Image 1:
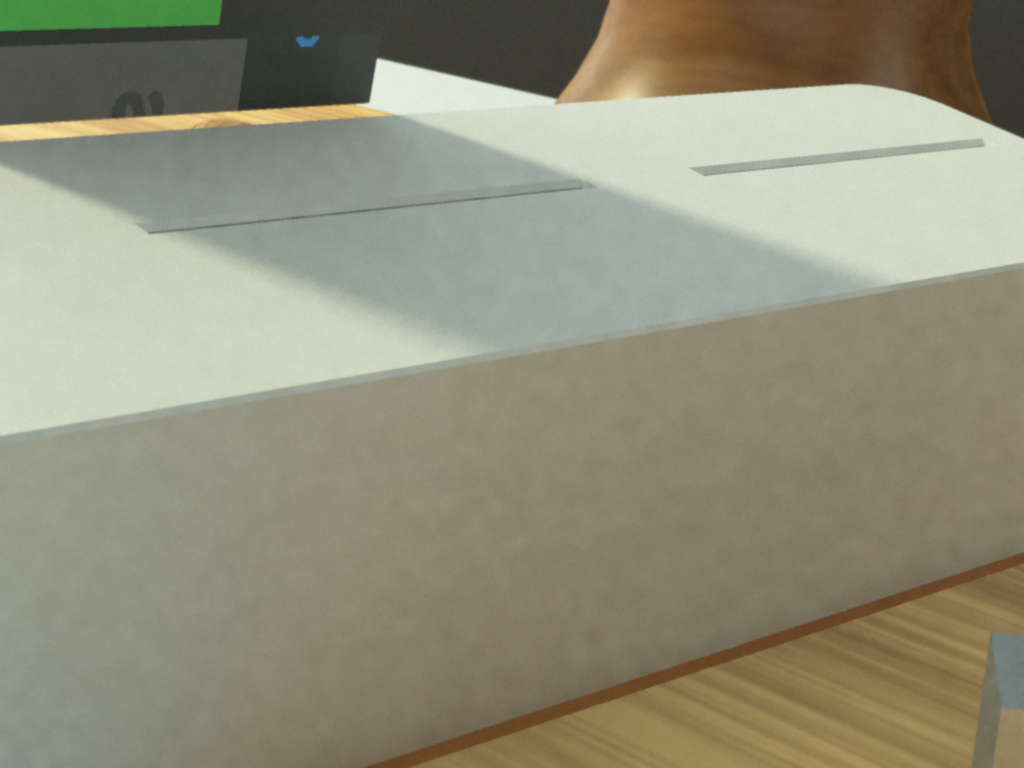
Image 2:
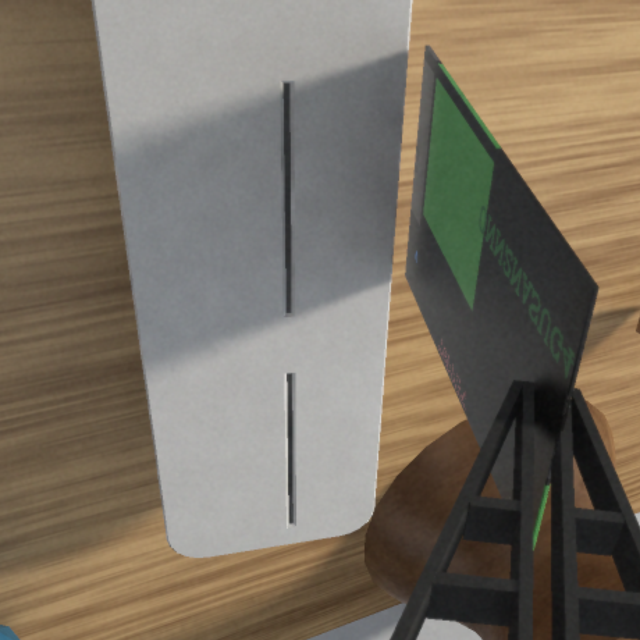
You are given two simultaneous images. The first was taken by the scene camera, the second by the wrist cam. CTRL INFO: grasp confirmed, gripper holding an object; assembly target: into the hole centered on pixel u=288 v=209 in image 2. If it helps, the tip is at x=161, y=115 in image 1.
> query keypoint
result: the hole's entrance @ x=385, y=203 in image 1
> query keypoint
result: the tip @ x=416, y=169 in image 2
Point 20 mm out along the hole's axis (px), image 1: x=420, y=6
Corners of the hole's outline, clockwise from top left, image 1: x=154, y=224, x=573, y=181, x=581, y=186, x=162, y=229
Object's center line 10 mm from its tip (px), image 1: x=173, y=21
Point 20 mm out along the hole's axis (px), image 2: x=303, y=260
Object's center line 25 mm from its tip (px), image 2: x=447, y=229
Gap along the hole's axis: 0.1 mm
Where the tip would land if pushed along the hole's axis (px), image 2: x=415, y=169
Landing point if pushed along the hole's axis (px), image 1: x=160, y=116
